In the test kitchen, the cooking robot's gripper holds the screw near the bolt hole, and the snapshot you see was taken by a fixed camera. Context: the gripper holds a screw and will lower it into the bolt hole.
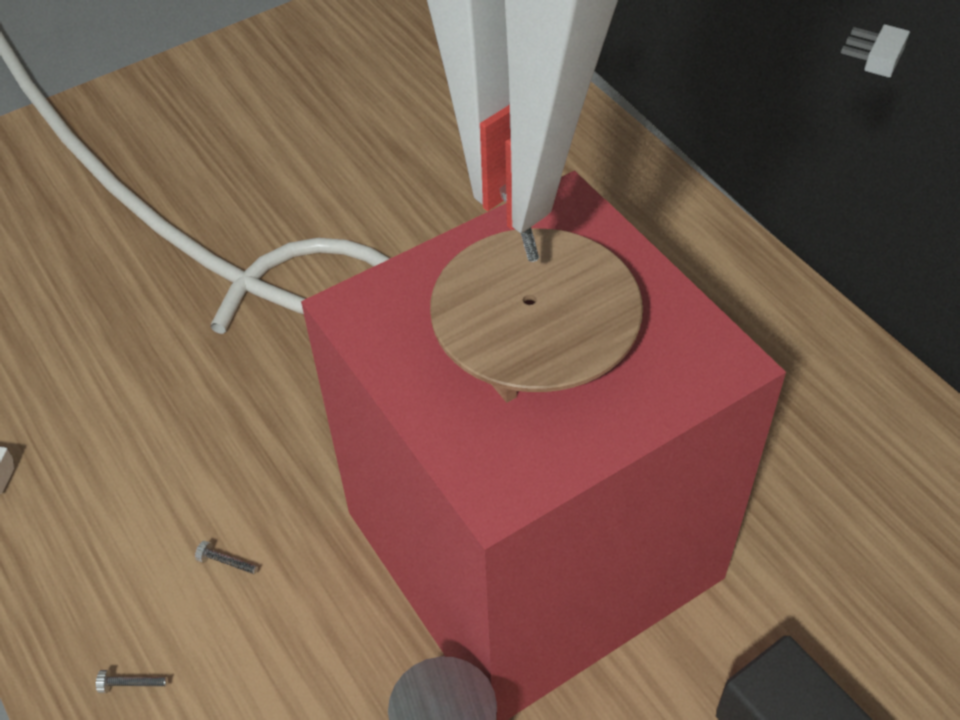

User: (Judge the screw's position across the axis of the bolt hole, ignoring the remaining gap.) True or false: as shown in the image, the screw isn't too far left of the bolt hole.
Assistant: True
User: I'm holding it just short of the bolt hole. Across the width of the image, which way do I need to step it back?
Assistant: To the left.
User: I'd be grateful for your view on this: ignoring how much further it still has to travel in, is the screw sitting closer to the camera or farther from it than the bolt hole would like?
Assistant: farther
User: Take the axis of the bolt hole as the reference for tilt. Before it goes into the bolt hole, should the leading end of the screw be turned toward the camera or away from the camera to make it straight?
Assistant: away
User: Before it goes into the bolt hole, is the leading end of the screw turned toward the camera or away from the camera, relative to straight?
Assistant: toward
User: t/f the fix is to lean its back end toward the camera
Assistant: true
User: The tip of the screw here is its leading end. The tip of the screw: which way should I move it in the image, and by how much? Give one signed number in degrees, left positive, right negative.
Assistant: 13°
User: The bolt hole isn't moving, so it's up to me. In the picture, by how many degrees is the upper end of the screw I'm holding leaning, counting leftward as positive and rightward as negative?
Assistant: 13°
